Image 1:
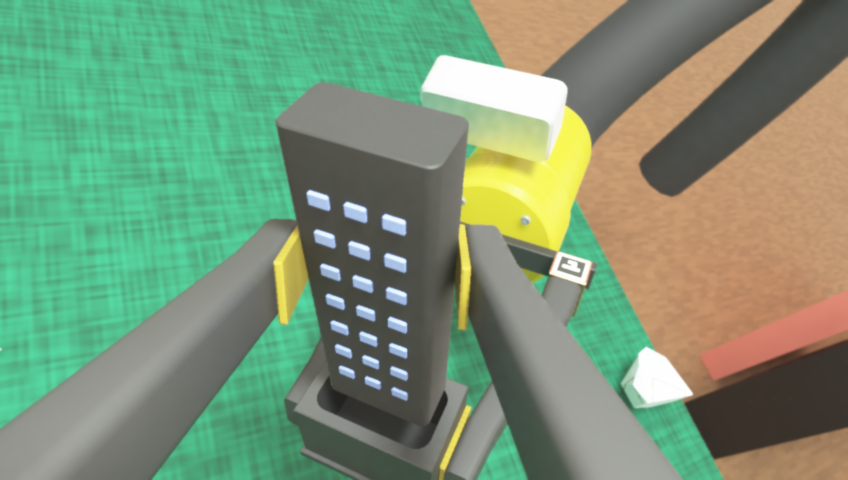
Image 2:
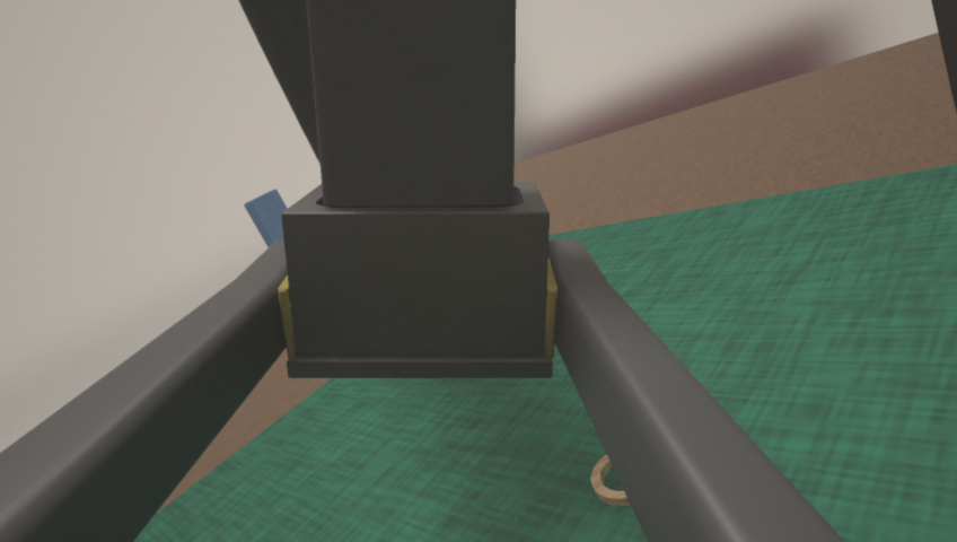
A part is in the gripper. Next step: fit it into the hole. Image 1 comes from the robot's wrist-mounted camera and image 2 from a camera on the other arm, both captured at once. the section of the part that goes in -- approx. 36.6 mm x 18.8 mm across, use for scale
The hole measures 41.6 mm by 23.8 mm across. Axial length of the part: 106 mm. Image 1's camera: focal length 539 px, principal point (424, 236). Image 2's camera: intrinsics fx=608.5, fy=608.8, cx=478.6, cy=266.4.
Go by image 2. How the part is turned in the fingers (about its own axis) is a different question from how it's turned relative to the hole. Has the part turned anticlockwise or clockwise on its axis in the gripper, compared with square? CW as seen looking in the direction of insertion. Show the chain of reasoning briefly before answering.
Across its tip, its midline runs from (331, 198) to (511, 197)
Square in the fingers, that would run from (330, 205) to (503, 191)
So it's rolled about 22° clockwise
Final answer: Clockwise

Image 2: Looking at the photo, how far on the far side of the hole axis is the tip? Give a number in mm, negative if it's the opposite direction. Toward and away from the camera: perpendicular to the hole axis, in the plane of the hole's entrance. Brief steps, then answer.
Image 2: tip at (421, 197), hole at (423, 194)
Image 1: tip at (388, 384), hole at (382, 397)
Let g be the gap along the axis, d the offset away from image 2's camera, and s the offset to the right in image 2
s ≈ -0.3 mm
In image 2 it looks -0.6 mm out along the axis: 0.98 g + 0.2 d = -0.6
In image 1 it looks 4.0 mm out along the axis: 0.48 g - 0.79 d + 0.38 s = 4.0
Solving: g = 0.4 mm, d = -5.0 mm
Final answer: -5.0

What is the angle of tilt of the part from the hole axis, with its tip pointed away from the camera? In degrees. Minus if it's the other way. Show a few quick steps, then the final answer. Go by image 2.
If it were straight, the part would be seen about 78° from end-on
It's seen about 79° from end-on
Its rear end leans 79 - 78 = 1° further from the camera, so its tip points nearer to the camera
Final answer: -1
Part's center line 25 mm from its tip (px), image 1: (386, 344)
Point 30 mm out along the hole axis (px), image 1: (378, 347)
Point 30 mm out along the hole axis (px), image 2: (418, 43)
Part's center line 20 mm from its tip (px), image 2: (418, 95)
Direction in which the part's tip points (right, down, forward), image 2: [0.01, 0.95, 0.30]
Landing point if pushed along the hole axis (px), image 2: (421, 199)
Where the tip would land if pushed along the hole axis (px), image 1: (388, 385)

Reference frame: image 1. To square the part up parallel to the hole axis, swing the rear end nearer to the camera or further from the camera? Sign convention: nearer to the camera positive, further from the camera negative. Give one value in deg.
-1
